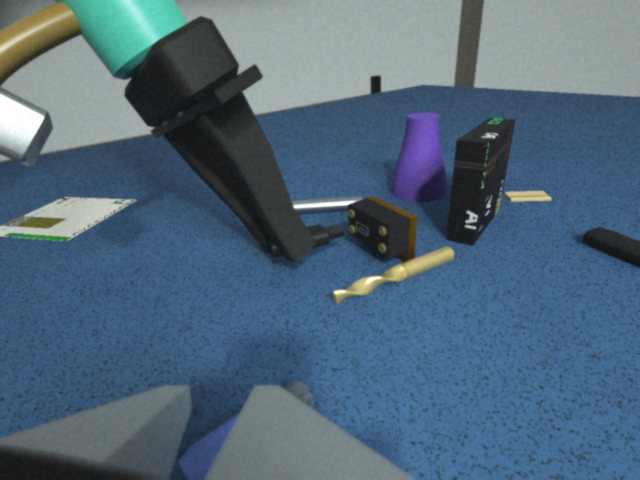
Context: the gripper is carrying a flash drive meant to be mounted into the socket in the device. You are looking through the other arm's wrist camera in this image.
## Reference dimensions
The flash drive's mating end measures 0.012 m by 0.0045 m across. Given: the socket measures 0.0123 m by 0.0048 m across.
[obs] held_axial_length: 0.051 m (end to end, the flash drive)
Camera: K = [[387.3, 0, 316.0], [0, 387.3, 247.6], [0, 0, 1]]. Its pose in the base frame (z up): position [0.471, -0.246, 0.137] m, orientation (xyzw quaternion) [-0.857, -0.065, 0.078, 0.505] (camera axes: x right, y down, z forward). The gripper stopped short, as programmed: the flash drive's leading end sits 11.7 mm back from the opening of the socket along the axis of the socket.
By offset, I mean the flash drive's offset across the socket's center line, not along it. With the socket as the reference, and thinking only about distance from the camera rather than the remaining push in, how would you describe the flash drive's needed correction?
Closer to the camera
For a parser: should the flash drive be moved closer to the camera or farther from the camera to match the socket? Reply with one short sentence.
It should be moved closer to the camera.
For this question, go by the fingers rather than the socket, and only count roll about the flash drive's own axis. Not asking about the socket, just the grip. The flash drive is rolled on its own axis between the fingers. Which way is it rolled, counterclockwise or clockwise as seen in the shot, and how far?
Clockwise, 14°
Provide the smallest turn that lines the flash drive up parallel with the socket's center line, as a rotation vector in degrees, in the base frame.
[0, 0, 8]
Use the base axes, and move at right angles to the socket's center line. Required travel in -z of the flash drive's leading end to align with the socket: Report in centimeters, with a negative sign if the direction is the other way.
-0.1
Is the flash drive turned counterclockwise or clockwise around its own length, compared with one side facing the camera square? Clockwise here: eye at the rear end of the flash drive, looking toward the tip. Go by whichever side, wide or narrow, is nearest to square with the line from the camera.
clockwise
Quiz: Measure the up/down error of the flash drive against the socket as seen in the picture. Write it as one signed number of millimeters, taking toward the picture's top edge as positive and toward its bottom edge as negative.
+4 mm
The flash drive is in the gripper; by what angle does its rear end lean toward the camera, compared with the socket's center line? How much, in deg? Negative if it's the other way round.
-7
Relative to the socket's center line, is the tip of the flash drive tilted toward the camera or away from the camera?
toward
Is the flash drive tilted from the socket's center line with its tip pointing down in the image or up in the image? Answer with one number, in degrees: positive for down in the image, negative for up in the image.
+4
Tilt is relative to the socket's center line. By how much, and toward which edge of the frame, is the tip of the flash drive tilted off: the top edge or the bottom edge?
4° toward the bottom edge
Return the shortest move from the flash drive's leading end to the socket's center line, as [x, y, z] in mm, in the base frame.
[6.0, -6.9, 0.9]
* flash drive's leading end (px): [340, 230]
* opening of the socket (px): [362, 228]
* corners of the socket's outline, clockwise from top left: [356, 222], [367, 228], [367, 235], [357, 228]
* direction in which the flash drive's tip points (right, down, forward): [0.93, -0.23, 0.30]
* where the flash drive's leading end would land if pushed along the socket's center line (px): [354, 225]
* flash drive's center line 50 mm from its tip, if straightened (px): [274, 251]
